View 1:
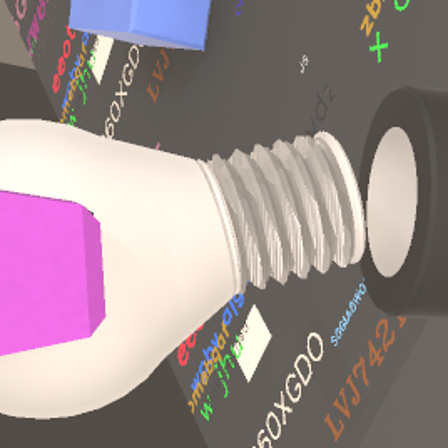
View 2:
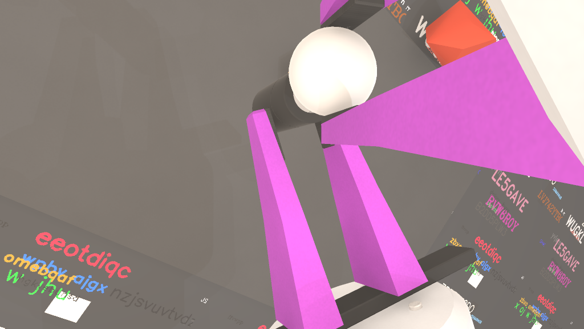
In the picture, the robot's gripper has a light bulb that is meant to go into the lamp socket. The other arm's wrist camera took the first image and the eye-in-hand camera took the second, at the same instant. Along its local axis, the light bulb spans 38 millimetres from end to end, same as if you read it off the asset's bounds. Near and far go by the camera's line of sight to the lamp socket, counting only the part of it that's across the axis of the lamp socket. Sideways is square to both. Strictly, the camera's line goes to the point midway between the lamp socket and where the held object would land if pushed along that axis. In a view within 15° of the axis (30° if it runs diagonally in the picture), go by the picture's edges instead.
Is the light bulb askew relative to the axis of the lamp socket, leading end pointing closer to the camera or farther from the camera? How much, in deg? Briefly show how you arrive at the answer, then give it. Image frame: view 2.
Leading end at (316, 92)
30 mm back along its center line: (335, 69)
If it were straight, that would be at (366, 71)
The difference has a component of 25.1 px closer to the camera
At about 3.19 px/mm, that's 25.1 / 3.19 = 7.9 mm
Its tail end leans asin(7.9 / 30) = 15° that way, so its leading end points farther from the camera
Final answer: 15° farther
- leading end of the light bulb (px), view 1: (342, 197)
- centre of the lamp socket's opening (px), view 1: (390, 202)
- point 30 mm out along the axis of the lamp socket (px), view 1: (36, 176)
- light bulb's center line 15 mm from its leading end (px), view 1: (176, 238)
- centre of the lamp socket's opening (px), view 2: (310, 94)
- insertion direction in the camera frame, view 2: [-0.38, 0.02, 0.92]
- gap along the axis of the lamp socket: 4.6 mm
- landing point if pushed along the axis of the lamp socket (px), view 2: (311, 94)
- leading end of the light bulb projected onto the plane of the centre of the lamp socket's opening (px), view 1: (391, 201)
